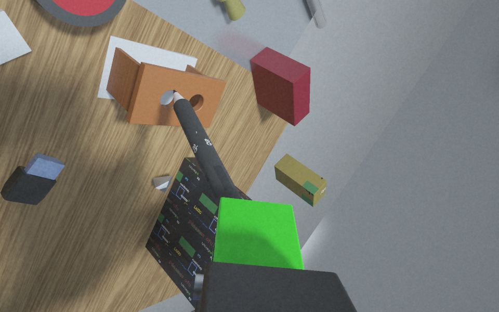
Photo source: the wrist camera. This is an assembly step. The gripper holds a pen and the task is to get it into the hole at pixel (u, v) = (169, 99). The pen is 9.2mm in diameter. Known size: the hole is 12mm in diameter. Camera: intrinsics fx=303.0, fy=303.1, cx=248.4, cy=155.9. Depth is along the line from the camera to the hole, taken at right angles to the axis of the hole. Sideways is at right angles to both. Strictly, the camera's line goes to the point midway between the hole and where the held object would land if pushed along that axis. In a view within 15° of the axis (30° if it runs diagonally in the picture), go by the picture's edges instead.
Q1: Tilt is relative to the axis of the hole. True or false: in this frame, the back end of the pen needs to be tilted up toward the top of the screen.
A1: True
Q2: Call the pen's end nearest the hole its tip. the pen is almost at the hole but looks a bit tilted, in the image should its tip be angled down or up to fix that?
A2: its tip should be angled down.
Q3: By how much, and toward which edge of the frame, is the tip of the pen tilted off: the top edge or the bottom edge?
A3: 13° toward the top edge
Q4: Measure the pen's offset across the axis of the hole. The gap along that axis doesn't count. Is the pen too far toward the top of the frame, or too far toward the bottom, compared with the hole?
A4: Too far toward the top
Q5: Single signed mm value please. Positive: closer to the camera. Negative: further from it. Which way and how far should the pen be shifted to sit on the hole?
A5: -8
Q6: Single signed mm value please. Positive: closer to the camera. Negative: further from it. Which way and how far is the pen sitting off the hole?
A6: 8
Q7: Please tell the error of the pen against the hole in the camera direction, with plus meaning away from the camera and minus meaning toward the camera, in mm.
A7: -8 mm
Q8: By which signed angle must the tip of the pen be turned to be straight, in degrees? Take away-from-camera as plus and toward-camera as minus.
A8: -12°
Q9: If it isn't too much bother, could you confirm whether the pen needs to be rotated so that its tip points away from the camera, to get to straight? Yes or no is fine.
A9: No
